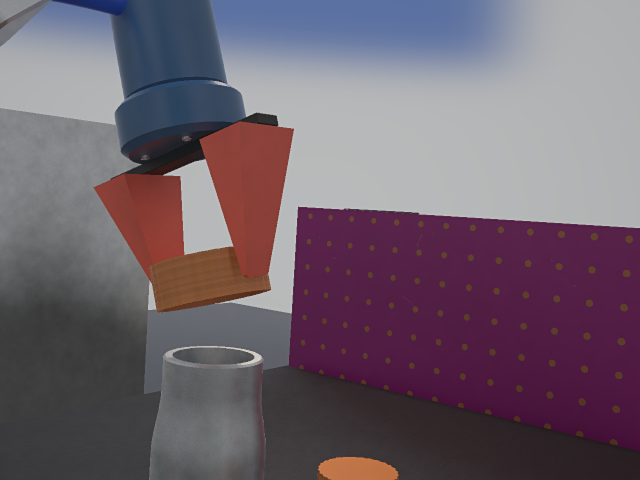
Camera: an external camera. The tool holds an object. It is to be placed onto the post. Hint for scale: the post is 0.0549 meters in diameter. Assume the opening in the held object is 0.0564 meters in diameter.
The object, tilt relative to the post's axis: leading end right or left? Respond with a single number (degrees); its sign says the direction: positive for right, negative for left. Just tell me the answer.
13.6
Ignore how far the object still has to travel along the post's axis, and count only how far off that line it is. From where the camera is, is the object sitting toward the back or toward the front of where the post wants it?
front
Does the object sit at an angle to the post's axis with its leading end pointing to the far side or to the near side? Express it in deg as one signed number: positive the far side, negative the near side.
-11.0
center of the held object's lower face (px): (214, 300)
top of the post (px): (213, 355)
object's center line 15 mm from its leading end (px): (209, 273)
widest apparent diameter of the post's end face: 96 px
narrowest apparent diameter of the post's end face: 20 px
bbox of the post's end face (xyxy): [165, 346, 261, 366]
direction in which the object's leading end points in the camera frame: [0.20, 0.97, -0.12]
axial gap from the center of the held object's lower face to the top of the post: 31.6 mm
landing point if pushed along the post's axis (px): (211, 359)
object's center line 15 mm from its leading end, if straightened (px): (216, 273)
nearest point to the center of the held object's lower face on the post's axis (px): (216, 298)
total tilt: 17.4 degrees
